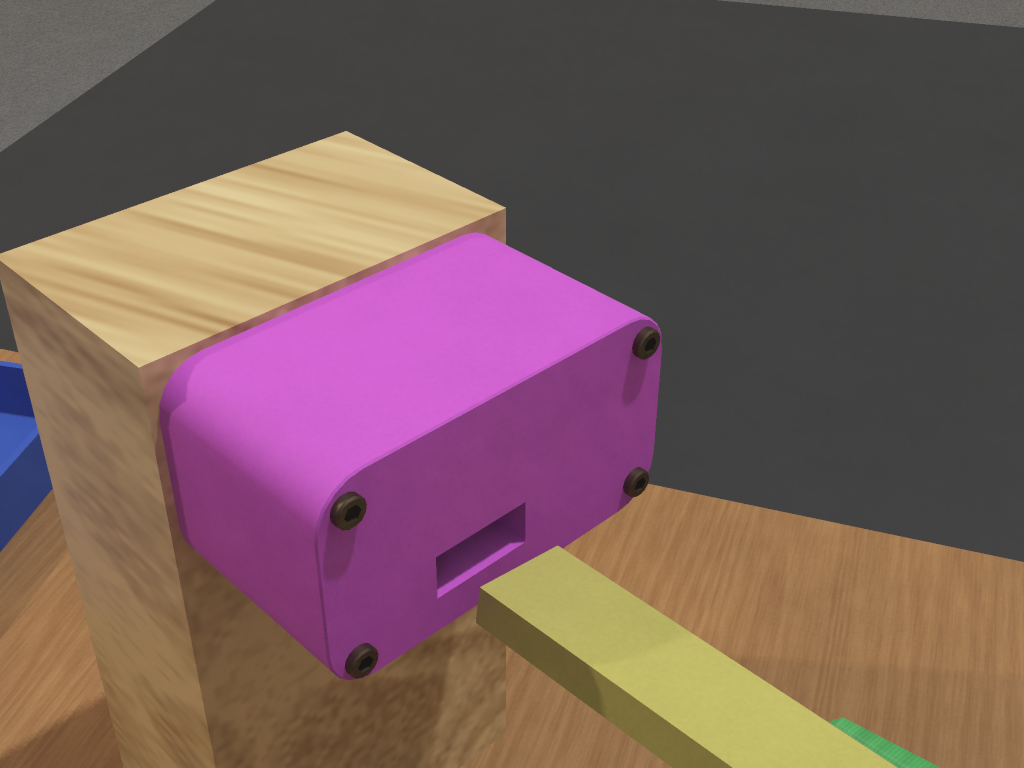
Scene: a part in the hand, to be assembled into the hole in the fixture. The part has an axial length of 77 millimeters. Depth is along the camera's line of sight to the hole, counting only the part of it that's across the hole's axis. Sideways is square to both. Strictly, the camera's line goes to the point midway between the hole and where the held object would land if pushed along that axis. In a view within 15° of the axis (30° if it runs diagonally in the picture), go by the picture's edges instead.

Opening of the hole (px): (482, 549)
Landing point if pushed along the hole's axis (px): (482, 558)
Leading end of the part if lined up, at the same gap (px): (516, 574)

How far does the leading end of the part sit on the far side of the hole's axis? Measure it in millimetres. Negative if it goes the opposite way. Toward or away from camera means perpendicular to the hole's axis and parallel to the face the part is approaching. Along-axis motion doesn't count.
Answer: 2
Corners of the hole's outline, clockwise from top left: (435, 557), (525, 501), (525, 542), (437, 598)
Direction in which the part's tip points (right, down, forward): [-0.71, -0.40, 0.58]
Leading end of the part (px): (516, 582)

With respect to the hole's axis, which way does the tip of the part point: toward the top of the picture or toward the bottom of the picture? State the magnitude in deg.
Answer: 1 degree down

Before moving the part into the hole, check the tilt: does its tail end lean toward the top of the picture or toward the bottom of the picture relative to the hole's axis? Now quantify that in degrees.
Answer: 1 degree up

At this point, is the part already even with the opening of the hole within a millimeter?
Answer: No
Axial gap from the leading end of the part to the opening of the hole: 8 mm

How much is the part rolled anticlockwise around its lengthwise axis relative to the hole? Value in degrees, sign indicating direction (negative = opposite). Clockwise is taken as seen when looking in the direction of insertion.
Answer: -8

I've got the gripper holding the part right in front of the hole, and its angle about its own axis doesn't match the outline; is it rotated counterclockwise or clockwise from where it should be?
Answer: It's rotated 8° clockwise from where it should be.
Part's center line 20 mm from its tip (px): (611, 648)

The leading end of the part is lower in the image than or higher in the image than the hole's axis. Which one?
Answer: Lower
